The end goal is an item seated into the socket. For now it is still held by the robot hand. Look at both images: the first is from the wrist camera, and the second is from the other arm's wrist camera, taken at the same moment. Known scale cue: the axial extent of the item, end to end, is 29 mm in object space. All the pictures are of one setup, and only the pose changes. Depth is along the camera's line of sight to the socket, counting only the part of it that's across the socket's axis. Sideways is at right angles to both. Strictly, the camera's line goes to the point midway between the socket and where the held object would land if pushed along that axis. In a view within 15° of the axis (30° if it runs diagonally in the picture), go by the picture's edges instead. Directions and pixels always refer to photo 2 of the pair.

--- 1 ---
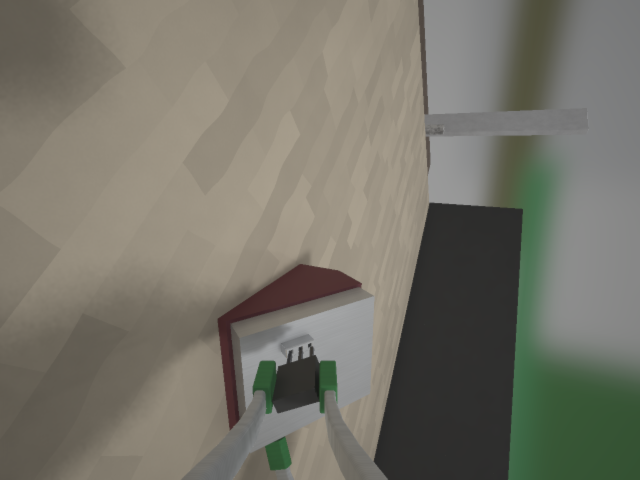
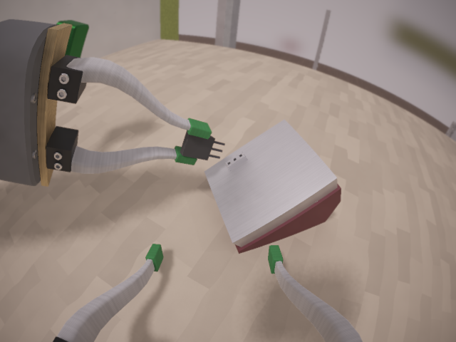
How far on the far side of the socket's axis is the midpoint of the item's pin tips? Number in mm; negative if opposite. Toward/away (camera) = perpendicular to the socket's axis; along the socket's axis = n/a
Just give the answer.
+6.0
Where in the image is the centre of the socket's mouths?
(234, 159)

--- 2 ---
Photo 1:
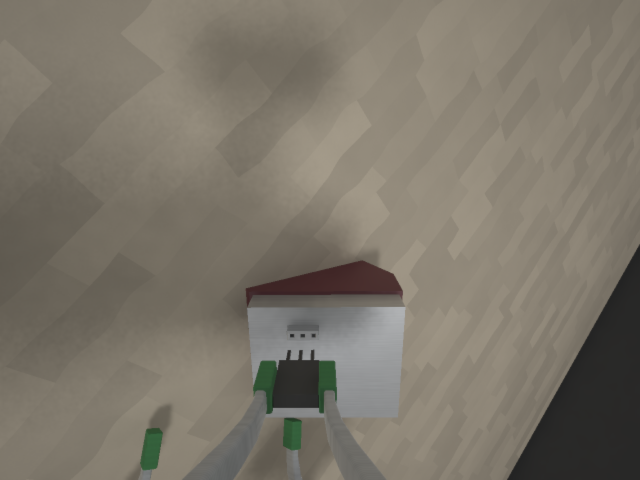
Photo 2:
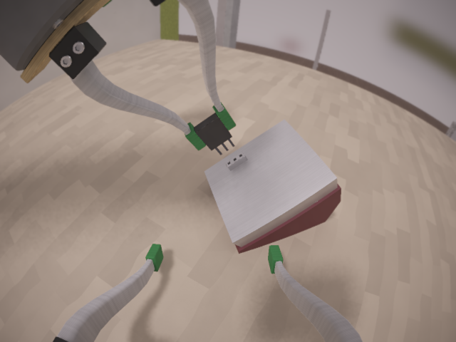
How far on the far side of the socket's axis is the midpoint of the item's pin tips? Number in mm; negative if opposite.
0.0
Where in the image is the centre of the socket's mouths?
(234, 159)
